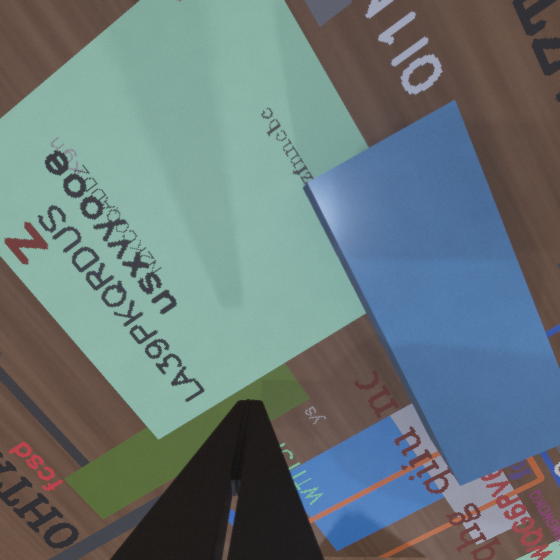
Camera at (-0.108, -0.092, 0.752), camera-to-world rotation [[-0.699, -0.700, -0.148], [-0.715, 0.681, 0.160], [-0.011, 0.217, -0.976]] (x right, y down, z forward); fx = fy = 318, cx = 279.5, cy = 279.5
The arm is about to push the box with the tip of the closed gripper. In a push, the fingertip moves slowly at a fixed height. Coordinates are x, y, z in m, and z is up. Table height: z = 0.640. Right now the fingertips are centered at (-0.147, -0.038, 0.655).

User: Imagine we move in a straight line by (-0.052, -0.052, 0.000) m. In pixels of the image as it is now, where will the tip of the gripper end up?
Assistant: (465, 409)

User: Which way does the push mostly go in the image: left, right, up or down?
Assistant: right

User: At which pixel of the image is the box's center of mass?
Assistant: (439, 307)

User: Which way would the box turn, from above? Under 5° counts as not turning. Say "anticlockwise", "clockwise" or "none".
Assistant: anticlockwise
